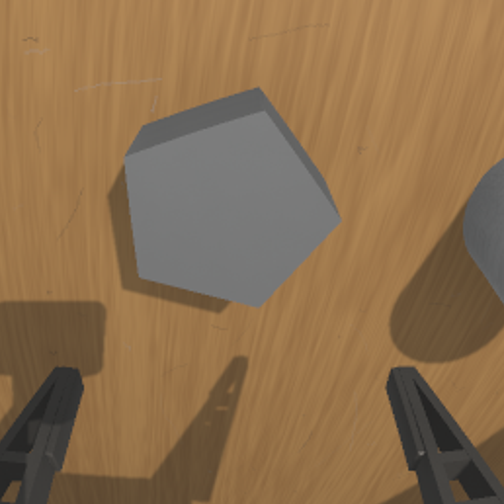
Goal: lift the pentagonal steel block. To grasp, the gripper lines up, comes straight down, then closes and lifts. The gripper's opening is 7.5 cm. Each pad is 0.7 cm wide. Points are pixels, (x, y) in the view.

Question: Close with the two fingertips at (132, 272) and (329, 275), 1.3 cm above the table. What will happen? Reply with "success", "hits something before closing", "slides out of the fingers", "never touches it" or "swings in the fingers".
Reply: slides out of the fingers
